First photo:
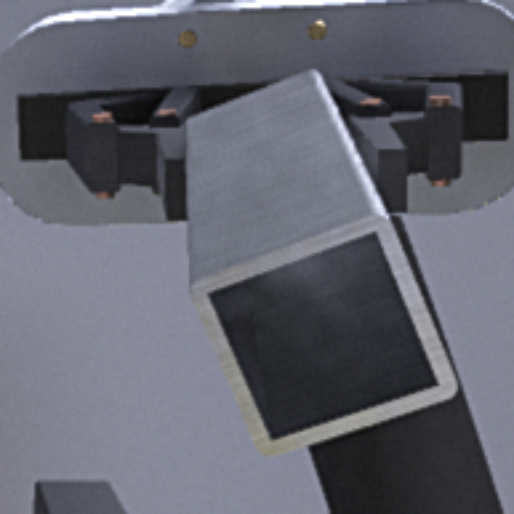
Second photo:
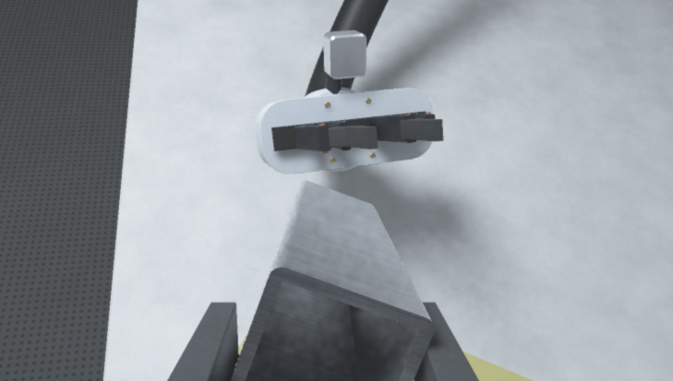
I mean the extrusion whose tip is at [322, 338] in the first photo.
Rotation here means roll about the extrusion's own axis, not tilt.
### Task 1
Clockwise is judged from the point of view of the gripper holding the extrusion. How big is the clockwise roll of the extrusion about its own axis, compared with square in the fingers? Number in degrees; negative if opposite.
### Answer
+20

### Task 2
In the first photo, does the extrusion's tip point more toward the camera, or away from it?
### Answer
Toward

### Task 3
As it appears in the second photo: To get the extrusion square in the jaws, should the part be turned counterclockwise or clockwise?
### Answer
Counterclockwise

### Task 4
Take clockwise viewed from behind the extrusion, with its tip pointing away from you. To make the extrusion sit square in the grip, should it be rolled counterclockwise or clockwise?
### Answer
Counterclockwise
